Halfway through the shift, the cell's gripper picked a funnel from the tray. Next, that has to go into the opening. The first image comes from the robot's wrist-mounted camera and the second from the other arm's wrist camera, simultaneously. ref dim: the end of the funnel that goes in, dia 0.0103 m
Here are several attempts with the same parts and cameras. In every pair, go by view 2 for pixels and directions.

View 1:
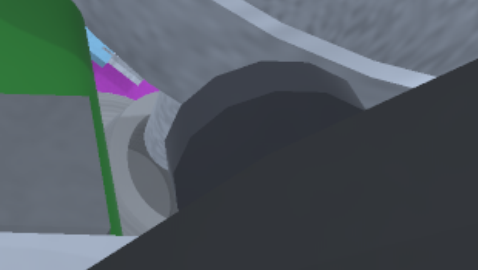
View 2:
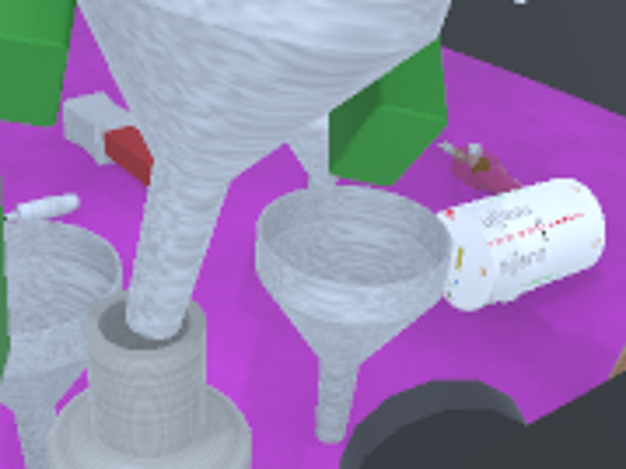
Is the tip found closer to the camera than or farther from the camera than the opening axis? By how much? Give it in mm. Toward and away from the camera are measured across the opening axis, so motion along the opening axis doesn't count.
2 mm closer
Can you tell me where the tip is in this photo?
[152, 319]
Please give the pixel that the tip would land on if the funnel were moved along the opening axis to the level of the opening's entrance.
[153, 330]

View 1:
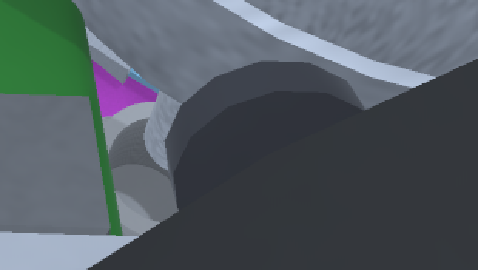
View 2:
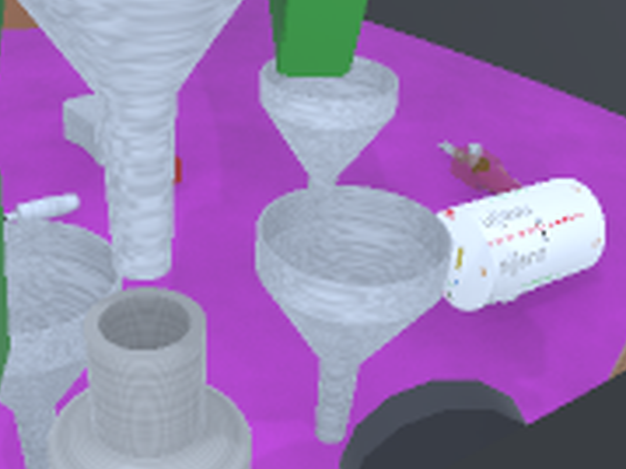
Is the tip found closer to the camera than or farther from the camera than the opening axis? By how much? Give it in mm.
0 mm
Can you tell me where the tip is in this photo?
[142, 264]
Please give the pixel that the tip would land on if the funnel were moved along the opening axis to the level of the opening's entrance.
[144, 321]

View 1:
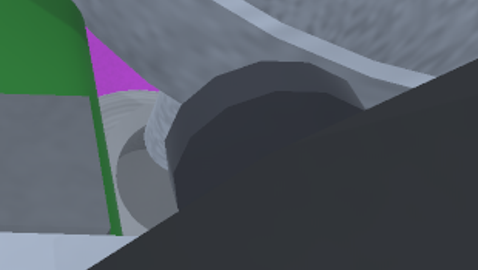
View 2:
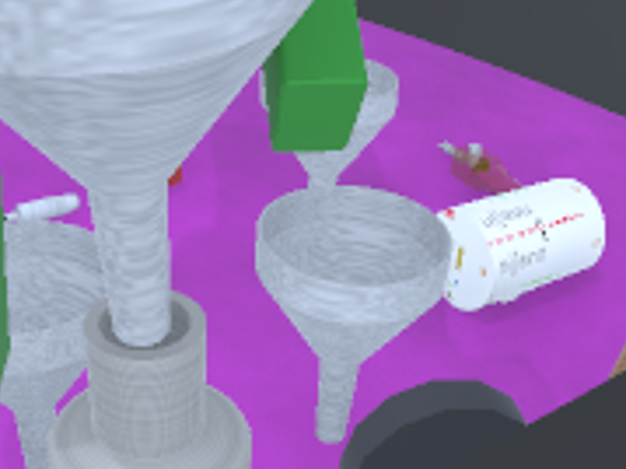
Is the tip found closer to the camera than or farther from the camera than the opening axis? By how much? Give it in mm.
4 mm closer
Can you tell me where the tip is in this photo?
[142, 325]
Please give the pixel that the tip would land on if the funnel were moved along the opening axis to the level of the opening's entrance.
[142, 338]

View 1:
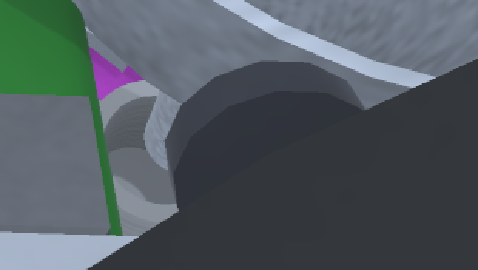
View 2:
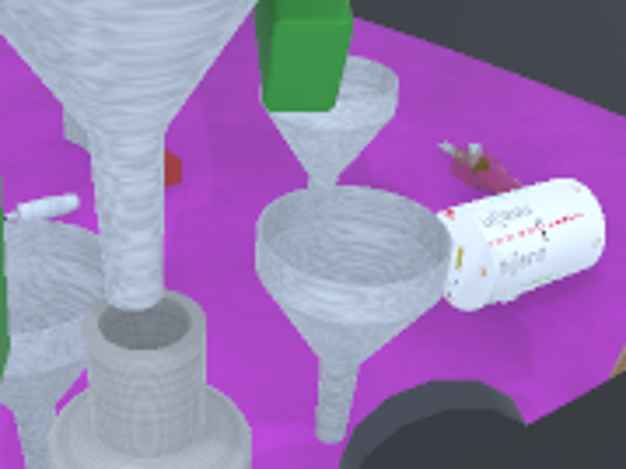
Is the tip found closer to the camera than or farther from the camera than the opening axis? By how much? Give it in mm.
1 mm farther
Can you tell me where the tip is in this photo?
[134, 294]
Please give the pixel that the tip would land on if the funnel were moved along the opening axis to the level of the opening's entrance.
[135, 319]
